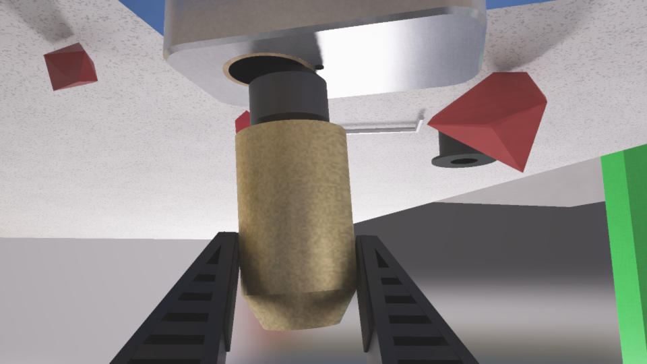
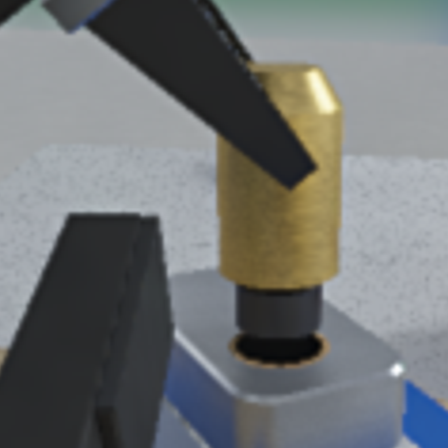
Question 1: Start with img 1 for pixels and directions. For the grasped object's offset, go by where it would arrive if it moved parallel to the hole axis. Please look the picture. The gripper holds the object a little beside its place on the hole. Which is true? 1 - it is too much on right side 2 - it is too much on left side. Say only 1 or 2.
1
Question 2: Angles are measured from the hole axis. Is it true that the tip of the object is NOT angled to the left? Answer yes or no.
no
